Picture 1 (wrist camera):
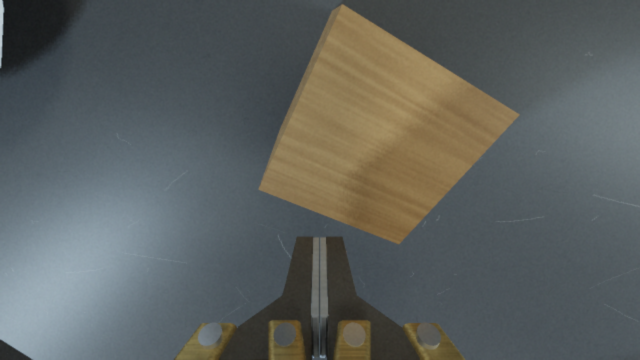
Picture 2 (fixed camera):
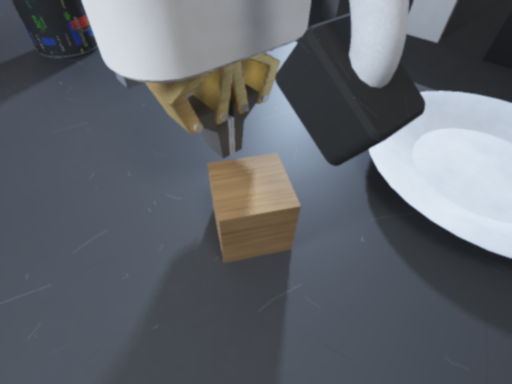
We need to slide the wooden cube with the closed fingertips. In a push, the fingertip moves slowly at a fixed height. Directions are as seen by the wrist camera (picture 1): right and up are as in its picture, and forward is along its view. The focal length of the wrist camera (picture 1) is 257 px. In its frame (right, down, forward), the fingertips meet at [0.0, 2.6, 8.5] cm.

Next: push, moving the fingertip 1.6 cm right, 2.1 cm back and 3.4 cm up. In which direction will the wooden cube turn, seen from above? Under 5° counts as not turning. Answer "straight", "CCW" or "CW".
CCW
